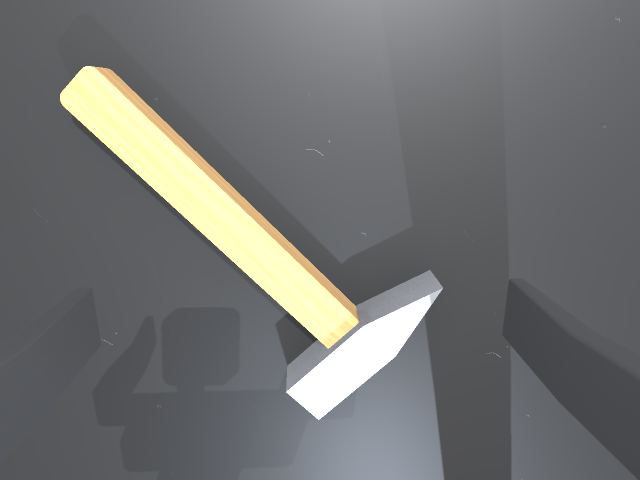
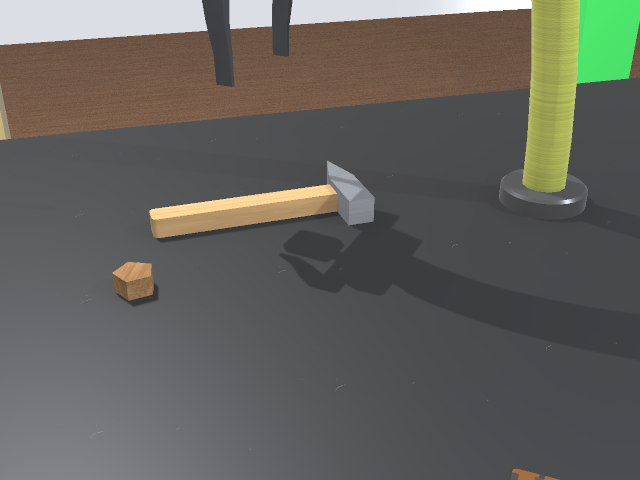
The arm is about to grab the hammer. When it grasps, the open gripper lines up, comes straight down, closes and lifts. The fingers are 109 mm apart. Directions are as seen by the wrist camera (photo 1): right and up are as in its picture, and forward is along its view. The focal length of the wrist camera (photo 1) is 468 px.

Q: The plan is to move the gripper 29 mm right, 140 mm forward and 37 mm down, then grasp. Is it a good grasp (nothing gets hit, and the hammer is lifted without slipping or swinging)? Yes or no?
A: Yes

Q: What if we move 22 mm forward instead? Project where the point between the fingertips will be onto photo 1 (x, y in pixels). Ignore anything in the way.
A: [306, 302]

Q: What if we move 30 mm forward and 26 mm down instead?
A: [307, 377]

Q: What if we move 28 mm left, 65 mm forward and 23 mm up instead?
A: [242, 231]

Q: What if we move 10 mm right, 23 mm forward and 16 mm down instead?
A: [339, 350]
